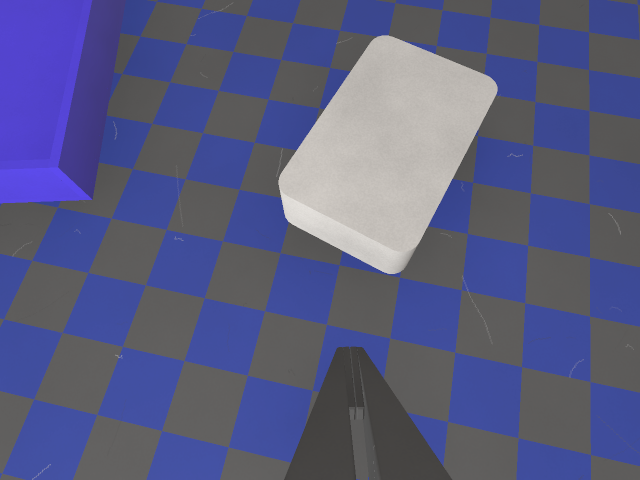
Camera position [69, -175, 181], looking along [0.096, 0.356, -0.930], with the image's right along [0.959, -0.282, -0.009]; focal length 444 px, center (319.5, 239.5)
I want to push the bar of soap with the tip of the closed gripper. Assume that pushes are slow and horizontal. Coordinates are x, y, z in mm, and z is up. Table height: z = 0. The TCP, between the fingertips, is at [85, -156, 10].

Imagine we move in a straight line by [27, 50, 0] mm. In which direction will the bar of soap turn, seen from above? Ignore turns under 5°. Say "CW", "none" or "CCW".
none

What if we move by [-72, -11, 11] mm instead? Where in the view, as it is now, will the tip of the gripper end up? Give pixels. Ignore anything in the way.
[154, 443]
